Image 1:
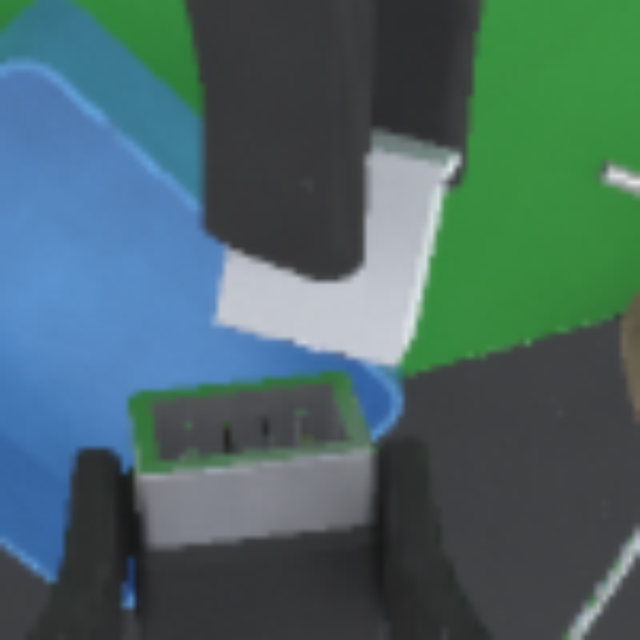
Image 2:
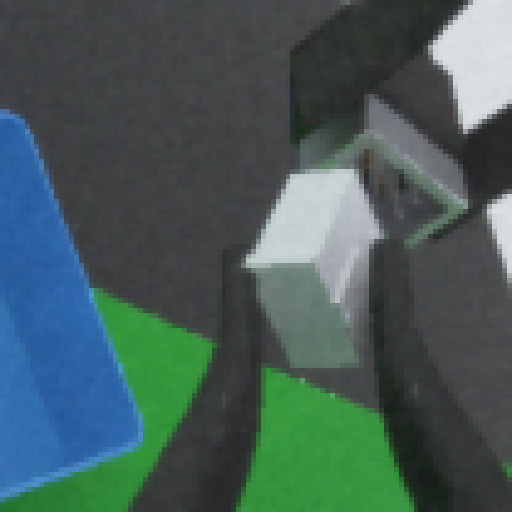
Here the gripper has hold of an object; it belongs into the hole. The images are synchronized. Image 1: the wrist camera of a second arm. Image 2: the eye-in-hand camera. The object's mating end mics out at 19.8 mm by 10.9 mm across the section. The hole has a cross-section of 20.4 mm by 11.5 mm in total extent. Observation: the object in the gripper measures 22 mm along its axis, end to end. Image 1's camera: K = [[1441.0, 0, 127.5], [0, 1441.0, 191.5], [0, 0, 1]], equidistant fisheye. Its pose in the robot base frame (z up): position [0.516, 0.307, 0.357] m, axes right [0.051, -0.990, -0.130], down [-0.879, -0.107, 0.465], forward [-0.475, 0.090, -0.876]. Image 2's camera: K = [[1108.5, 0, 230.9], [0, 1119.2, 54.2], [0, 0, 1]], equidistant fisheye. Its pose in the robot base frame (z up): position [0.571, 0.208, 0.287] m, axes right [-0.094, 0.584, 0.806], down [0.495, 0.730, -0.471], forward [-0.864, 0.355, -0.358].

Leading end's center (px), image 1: (315, 332)
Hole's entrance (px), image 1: (247, 420)
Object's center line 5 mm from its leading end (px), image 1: (324, 288)
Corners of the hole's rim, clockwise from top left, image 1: (150, 401), (330, 381), (349, 440), (157, 461)
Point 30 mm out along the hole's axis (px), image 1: (234, 170)
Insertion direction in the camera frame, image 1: [0.08, 0.90, 0.43]
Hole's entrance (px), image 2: (385, 196)
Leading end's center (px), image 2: (343, 218)
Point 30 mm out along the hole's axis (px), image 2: (398, 338)
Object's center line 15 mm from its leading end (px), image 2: (316, 284)
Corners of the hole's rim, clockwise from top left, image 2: (319, 183), (370, 146), (450, 209), (400, 243)
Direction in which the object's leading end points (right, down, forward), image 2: [0.34, -0.55, 0.76]
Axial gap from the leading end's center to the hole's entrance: 8.7 mm
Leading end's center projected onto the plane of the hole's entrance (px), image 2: (341, 180)
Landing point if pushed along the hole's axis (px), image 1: (316, 399)

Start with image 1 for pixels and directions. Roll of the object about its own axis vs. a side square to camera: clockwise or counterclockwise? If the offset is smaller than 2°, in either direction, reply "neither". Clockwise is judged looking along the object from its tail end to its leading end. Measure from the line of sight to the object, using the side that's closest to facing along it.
Clockwise

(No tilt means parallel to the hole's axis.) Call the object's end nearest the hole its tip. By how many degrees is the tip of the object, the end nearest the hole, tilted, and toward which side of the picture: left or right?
12° to the left

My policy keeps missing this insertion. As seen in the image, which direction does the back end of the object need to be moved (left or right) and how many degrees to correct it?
Left, 12 degrees

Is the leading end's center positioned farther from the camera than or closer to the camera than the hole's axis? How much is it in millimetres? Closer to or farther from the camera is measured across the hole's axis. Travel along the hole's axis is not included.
3.7 mm farther

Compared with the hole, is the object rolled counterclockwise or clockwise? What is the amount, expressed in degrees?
23° clockwise

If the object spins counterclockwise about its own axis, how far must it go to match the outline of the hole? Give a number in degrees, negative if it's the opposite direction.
23

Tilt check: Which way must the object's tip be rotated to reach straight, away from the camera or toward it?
The tip must be rotated 13° away from the camera.

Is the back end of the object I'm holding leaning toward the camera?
No.

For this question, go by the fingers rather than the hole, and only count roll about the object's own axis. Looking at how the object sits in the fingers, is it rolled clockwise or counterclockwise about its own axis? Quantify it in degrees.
19° counterclockwise

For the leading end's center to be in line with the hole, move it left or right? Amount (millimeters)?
7.7 mm left

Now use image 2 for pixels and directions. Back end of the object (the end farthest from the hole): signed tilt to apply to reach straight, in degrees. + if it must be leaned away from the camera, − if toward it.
4°

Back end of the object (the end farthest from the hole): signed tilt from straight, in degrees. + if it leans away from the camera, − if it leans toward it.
-4°

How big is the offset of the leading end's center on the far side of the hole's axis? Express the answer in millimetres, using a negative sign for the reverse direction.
-4.6
